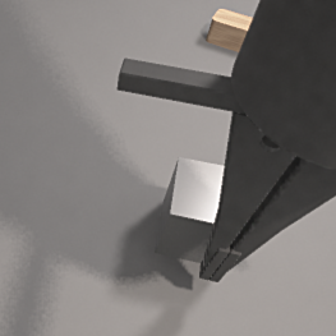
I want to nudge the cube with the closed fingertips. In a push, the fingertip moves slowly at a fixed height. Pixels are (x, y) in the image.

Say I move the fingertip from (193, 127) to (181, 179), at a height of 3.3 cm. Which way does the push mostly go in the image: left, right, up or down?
down

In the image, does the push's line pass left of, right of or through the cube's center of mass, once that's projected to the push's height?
Left of it

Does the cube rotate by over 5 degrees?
Yes
